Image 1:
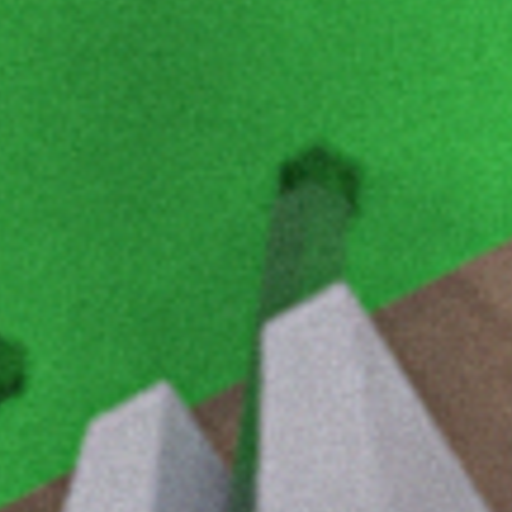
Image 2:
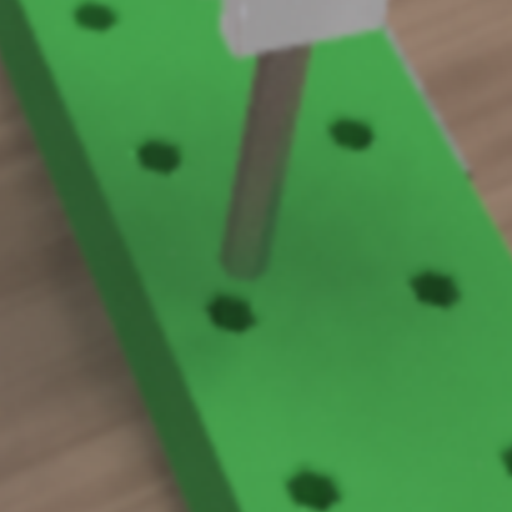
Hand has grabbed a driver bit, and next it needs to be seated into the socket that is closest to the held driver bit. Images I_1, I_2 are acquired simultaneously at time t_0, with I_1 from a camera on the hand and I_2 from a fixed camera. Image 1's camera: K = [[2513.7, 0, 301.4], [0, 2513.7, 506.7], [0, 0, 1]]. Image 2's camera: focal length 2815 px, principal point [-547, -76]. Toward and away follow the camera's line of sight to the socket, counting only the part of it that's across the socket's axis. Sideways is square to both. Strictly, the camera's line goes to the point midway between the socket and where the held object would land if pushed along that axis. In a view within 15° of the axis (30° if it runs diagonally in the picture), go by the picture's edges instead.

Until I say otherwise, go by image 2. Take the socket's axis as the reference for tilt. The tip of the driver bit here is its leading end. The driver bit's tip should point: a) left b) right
a
